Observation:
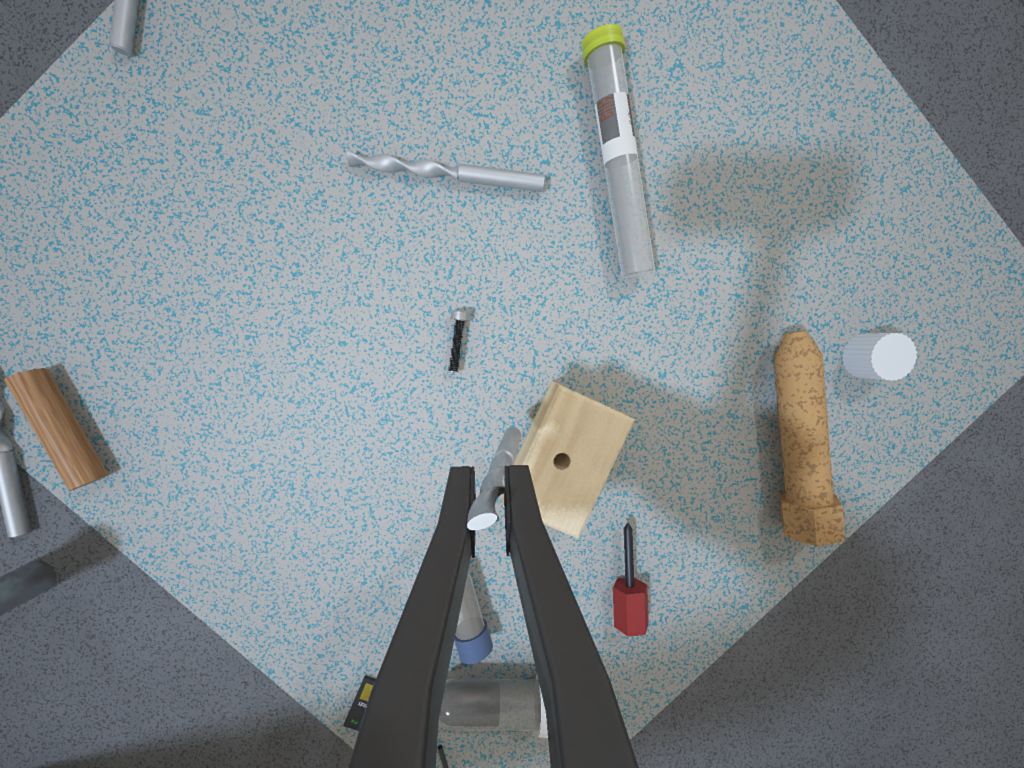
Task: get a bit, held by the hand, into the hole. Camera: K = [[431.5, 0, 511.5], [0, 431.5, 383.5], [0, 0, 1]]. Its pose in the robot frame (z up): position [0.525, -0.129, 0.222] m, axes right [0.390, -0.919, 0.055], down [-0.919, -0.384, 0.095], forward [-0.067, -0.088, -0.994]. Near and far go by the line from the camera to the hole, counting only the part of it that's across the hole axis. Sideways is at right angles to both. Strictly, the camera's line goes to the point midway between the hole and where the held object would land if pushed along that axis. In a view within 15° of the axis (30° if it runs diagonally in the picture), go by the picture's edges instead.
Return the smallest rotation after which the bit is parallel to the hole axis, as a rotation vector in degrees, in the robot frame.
[7, 4, 0]
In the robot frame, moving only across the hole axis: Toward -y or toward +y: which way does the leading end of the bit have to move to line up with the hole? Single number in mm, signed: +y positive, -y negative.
-26.6
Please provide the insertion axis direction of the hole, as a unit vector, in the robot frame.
[0.00, 0.00, -1.00]
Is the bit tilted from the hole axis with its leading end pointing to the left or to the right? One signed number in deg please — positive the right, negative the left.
7
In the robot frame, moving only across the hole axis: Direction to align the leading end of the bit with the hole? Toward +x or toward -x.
-x
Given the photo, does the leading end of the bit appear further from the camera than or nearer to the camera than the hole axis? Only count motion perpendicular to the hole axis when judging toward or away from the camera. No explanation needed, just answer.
Nearer
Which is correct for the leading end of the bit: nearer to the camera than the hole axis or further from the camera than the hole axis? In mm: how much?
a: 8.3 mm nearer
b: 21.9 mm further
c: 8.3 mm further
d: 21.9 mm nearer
d
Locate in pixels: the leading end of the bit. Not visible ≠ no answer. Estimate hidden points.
[512, 435]
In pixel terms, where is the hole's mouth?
[561, 461]
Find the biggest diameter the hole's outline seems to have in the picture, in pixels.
17 px
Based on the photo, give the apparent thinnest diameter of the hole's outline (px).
17 px
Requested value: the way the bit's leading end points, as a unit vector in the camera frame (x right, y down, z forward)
[0.08, -0.11, 0.99]
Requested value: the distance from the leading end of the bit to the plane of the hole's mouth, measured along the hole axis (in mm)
1.7 mm
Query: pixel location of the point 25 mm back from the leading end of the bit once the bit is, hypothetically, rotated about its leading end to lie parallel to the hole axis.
[516, 448]
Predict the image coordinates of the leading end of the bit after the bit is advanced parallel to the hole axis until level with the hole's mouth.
[512, 434]
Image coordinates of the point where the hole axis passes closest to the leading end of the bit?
[562, 462]
